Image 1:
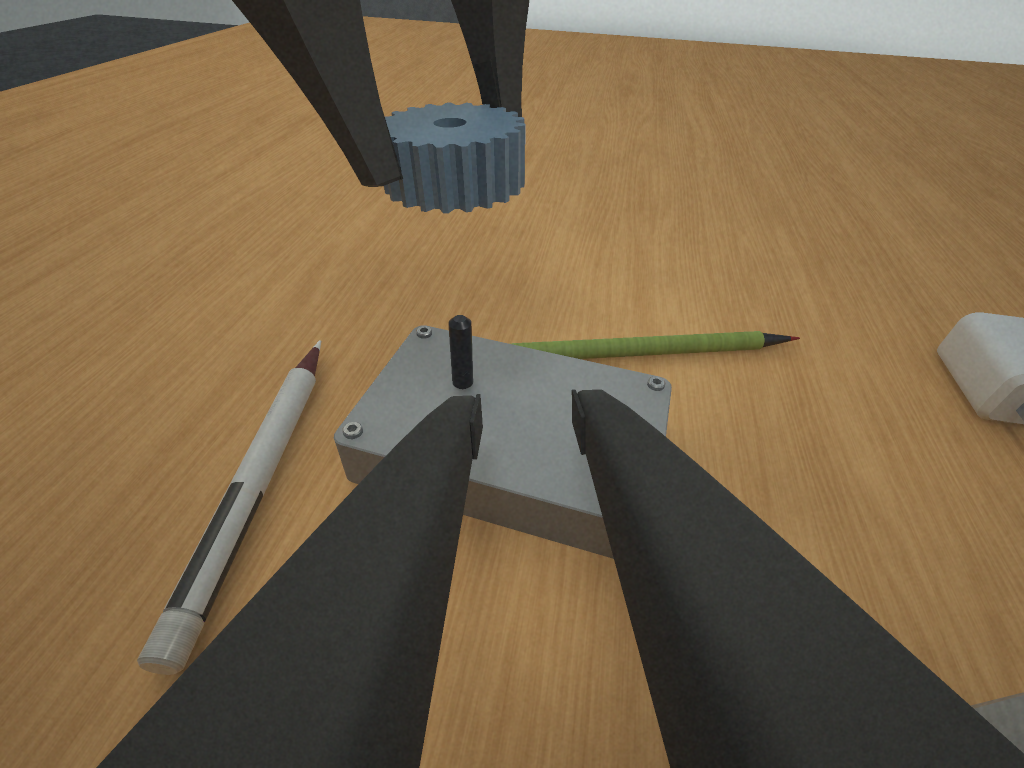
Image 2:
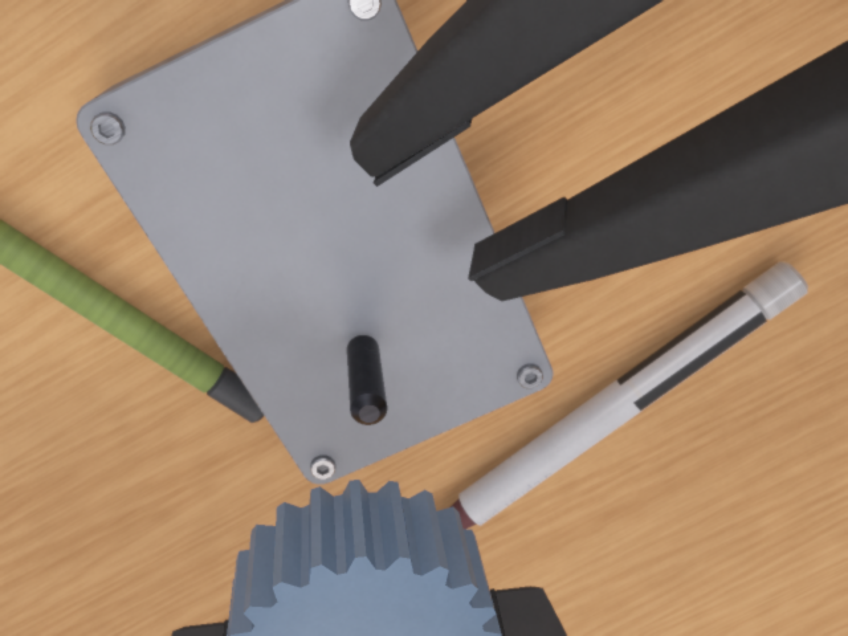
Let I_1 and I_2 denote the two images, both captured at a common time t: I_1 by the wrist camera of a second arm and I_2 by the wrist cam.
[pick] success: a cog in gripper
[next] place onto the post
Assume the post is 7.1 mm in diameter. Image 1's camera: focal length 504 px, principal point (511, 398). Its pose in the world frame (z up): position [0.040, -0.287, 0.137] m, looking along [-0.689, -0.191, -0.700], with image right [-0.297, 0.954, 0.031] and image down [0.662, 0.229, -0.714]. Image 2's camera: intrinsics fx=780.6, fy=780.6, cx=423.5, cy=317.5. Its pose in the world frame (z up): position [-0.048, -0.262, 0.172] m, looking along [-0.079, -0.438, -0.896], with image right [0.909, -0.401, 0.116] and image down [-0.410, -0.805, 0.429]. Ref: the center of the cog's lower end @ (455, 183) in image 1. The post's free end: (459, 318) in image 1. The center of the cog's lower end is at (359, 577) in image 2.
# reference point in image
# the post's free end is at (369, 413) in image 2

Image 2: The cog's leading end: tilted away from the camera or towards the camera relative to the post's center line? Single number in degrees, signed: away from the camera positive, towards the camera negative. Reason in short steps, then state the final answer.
If it were straight, the cog would be seen about 44° from end-on
It's seen about 46° from end-on
Its back end leans 46 - 44 = 2° away from the camera, so its leading end points towards the camera
=> -2

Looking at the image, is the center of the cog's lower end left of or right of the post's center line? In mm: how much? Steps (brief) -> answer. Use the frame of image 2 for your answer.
Leading end at (359, 577), post at (369, 413)
Gap along the axis ≈ 38.5 mm
Pushed straight on, it lands at (350, 429)
Its miss has a component of 19.5 px left
Scale that way ≈ 5.33 px/mm
Offset = 19.5 / 5.33 = 3.7 mm
=> Left, 3.7 mm

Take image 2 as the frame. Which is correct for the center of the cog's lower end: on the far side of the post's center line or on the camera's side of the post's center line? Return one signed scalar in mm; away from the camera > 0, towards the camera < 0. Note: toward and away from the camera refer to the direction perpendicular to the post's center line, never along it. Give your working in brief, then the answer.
Image 2: leading end at (359, 577), post at (369, 413)
Image 1: leading end at (455, 183), post at (459, 318)
Let g be the gap along the axis, d the offset away from image 2's camera, and s the offset to the right in image 2
s ≈ -3.7 mm
In image 2 it looks 23.2 mm out along the axis: 0.54 g + 0.84 d + 0.02 s = 23.2
In image 1 it looks 34.1 mm out along the axis: 0.81 g + 0.41 d - 0.41 s = 34.1
Solving: g = 38.8 mm, d = 2.7 mm
=> +2.7
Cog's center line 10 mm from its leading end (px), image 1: (451, 141)
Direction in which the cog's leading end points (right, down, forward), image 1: [0.01, 0.72, 0.69]
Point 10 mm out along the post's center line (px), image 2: (372, 444)
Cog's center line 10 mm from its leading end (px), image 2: (363, 633)
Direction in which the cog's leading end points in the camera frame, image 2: [-0.13, -0.46, 0.88]
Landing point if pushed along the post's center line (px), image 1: (460, 309)

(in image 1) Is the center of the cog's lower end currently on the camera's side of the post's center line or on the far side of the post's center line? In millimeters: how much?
Far side, 4.7 mm

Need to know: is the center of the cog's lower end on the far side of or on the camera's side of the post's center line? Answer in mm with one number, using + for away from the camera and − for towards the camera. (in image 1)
+4.7

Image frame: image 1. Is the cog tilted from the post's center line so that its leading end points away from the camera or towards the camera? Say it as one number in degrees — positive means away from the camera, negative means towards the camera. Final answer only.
-1
